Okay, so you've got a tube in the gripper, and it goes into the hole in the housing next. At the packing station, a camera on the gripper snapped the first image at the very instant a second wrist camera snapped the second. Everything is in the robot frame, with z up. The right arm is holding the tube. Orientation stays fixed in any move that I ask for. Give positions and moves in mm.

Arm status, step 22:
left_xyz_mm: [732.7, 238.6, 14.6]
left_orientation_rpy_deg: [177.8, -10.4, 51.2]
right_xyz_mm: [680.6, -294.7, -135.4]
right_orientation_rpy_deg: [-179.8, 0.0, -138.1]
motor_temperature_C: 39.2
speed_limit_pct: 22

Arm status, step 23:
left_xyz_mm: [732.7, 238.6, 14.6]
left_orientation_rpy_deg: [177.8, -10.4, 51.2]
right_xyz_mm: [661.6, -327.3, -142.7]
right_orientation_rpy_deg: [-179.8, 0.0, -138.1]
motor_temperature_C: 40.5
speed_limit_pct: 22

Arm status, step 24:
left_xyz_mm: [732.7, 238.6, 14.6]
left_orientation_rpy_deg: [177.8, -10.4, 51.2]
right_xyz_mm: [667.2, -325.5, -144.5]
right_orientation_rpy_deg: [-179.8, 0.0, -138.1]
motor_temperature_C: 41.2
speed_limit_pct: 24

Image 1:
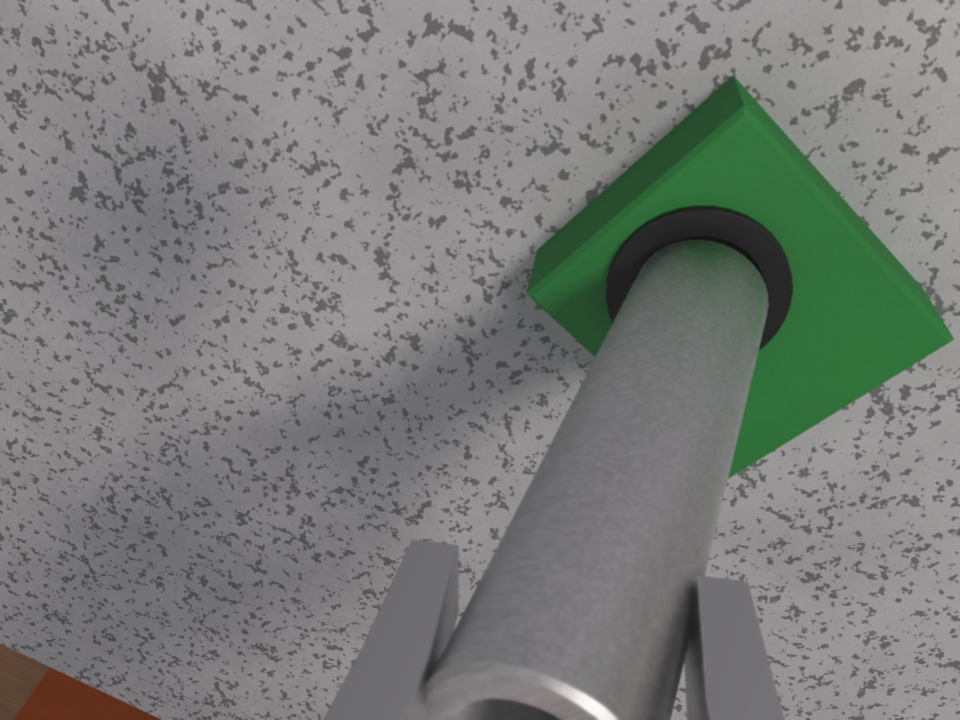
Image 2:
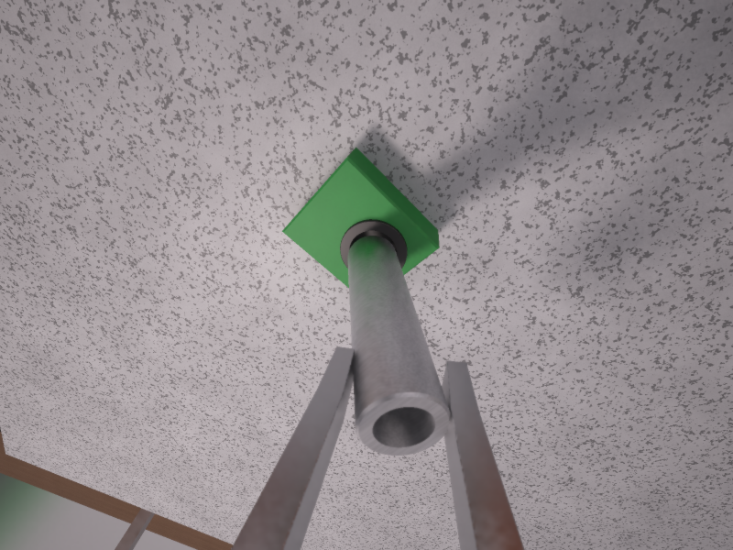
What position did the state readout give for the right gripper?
[667.2, -325.5, -144.5]
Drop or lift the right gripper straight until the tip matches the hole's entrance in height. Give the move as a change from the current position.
[0.0, 0.0, -4.8]
